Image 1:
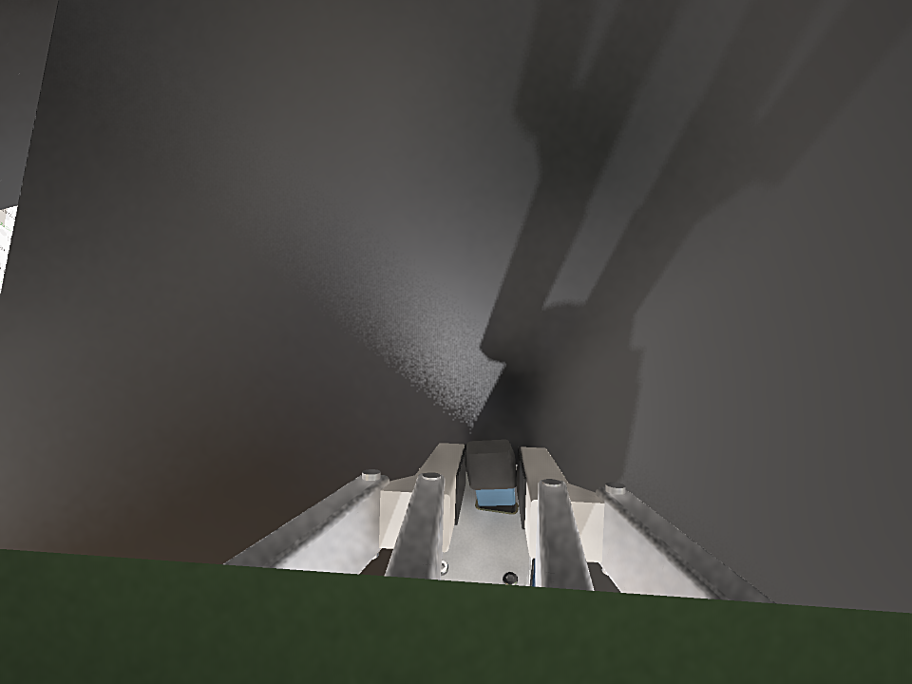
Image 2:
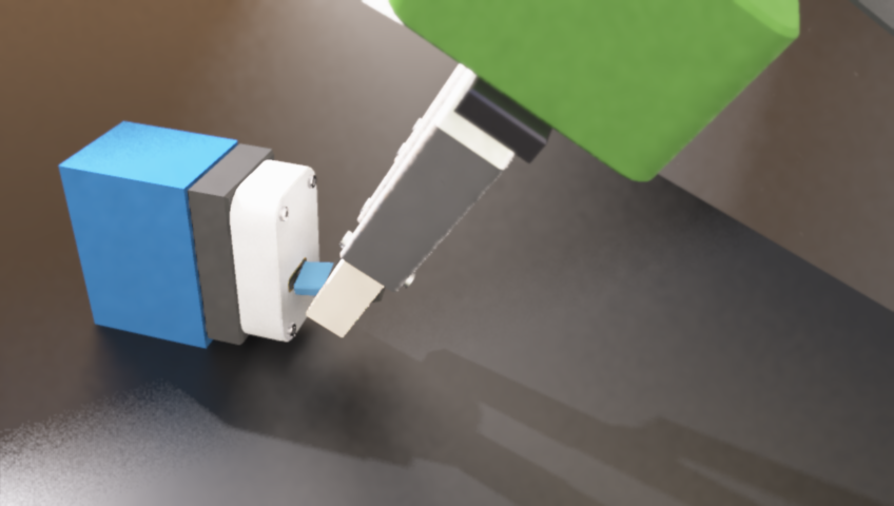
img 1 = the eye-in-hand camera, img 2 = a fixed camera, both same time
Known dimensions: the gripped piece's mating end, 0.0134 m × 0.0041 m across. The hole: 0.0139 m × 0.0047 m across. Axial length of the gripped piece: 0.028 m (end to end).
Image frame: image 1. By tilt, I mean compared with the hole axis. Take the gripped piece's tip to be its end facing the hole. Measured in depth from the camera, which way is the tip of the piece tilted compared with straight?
Away from the camera
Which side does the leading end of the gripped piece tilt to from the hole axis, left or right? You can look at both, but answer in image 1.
Right
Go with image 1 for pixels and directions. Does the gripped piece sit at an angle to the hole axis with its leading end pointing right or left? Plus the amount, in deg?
6° right
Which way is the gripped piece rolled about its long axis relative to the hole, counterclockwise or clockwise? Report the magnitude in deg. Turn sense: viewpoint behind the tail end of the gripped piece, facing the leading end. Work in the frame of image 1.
8° counterclockwise
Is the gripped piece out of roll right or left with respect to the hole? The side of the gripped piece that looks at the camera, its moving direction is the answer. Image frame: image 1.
Right
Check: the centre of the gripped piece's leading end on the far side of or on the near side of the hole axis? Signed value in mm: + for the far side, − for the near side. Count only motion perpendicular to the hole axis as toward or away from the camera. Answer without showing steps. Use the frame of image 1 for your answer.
1.2
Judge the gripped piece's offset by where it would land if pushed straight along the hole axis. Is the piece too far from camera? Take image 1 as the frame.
Yes
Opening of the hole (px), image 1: (496, 505)
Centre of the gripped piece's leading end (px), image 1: (496, 501)
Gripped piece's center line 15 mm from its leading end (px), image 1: (492, 473)
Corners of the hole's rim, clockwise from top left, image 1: (478, 497), (516, 503), (515, 513), (476, 507)
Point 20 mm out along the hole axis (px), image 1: (496, 464)
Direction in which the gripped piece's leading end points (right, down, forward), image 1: [0.15, 0.80, 0.58]
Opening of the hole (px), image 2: (297, 274)
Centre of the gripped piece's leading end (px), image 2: (300, 277)
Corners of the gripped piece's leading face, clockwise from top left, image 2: (305, 260), (307, 269), (295, 296), (293, 286)
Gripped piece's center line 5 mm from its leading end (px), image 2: (314, 278)
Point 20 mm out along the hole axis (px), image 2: (355, 286)
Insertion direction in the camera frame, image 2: [-0.97, -0.18, 0.18]
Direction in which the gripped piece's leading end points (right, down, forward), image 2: [-0.98, -0.05, 0.17]
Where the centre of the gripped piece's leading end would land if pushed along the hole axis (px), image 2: (297, 277)
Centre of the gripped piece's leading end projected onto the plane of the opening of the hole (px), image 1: (496, 502)
